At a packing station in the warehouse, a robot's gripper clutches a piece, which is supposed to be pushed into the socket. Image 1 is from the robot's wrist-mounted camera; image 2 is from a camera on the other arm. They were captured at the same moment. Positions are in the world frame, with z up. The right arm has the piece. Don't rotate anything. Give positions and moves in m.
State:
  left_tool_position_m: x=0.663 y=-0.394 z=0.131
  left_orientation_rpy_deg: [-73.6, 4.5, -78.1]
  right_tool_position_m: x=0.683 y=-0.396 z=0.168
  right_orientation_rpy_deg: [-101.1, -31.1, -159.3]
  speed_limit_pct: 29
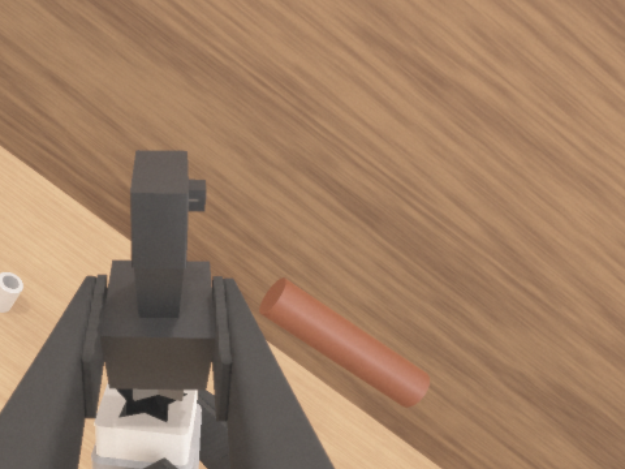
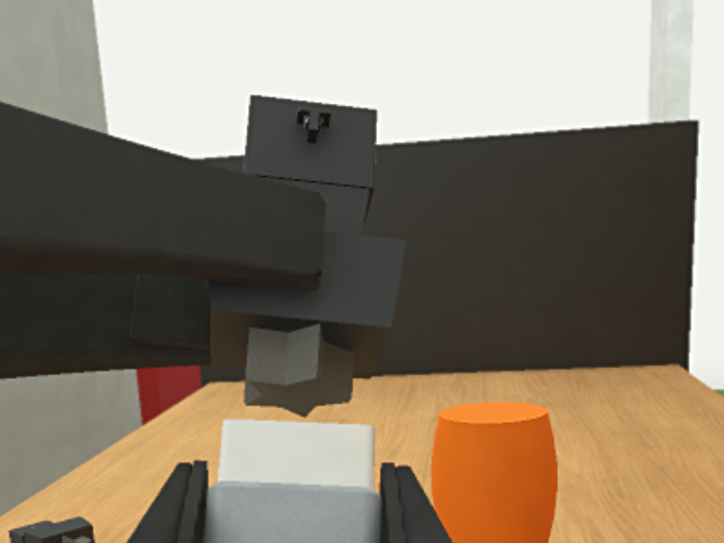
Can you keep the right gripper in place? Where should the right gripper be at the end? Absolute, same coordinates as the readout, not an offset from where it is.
x=0.683 y=-0.396 z=0.168
